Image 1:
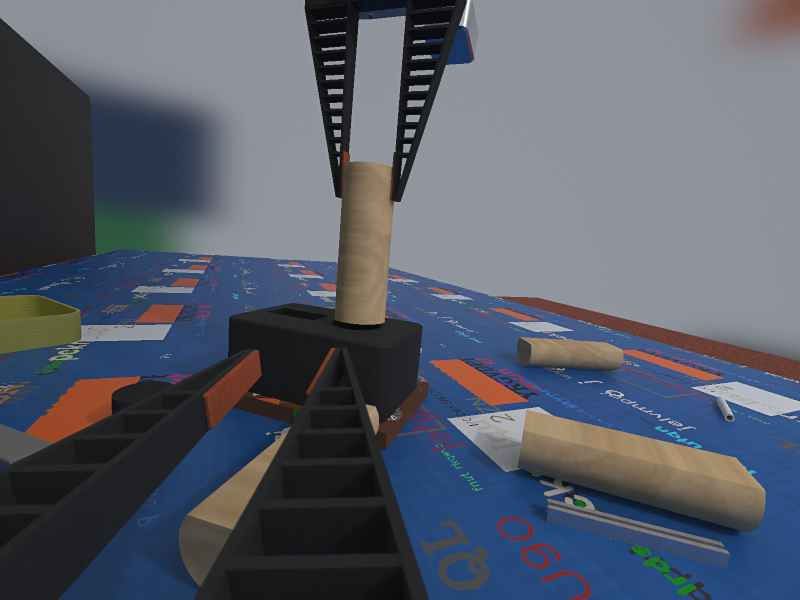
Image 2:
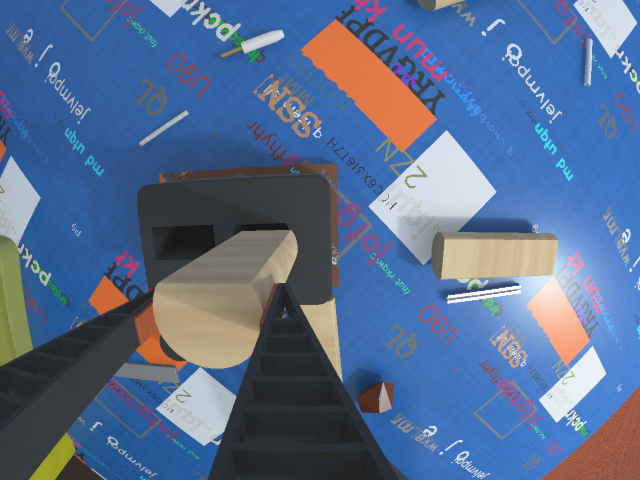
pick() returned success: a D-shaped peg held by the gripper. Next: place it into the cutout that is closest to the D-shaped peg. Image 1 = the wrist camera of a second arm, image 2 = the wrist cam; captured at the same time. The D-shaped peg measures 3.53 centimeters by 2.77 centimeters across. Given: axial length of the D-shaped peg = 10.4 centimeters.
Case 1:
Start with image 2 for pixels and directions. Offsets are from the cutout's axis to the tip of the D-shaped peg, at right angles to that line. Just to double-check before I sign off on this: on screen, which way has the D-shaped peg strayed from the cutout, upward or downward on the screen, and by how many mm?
Downward, 3 mm
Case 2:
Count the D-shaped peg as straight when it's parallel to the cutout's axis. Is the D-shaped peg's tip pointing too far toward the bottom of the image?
Yes
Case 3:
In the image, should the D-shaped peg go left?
Yes
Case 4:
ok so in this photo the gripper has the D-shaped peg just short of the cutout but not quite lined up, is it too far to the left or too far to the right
too far to the right
